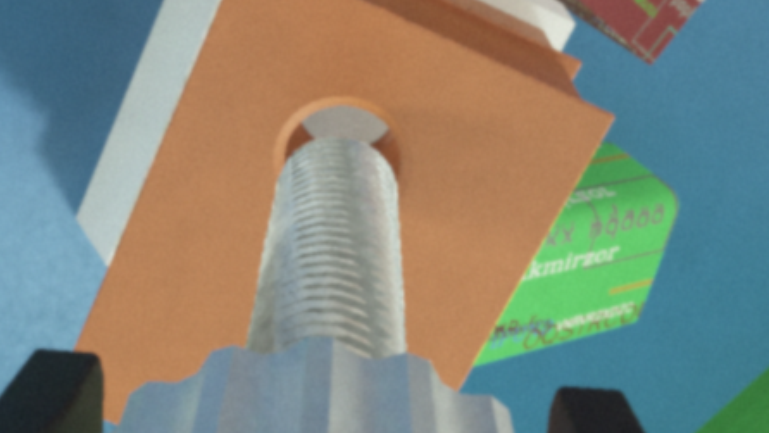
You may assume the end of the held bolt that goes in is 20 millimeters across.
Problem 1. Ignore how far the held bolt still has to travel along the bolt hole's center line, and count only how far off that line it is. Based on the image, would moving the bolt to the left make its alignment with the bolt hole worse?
Yes

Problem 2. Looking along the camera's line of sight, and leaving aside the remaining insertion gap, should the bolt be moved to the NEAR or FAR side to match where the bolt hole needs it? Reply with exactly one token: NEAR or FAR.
FAR
